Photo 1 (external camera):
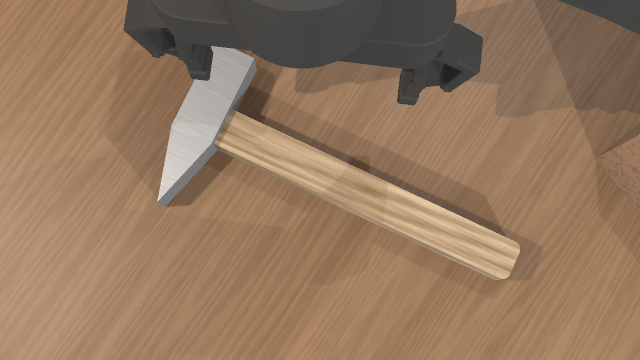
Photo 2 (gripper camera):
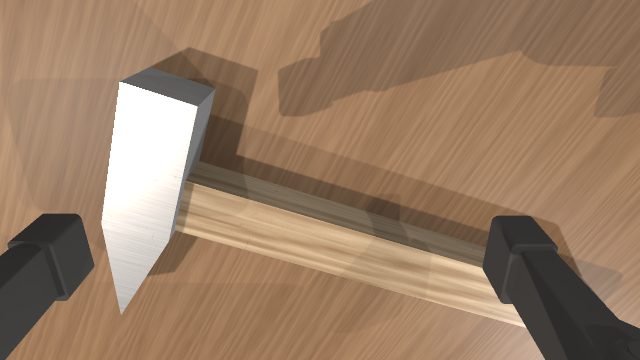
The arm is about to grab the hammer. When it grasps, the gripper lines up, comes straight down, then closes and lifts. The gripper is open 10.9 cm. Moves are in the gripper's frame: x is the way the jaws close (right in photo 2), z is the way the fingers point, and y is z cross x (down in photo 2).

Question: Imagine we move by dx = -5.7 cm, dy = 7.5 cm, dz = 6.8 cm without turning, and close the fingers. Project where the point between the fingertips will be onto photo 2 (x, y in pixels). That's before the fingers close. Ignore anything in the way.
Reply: (187, 291)

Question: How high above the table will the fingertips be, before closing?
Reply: 1.4 cm

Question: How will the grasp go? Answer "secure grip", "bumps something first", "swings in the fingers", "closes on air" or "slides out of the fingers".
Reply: swings in the fingers

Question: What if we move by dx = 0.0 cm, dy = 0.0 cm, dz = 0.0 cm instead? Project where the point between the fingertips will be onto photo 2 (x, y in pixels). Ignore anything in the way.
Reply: (286, 242)

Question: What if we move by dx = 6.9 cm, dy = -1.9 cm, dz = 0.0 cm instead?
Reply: (555, 179)

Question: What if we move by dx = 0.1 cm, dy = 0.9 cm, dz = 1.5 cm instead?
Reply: (293, 240)

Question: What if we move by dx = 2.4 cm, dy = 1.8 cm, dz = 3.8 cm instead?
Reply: (361, 227)

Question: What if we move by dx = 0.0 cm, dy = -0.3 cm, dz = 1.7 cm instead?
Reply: (291, 203)

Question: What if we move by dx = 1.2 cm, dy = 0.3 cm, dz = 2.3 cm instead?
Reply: (328, 211)

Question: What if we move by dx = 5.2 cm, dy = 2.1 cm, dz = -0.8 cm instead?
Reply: (473, 322)
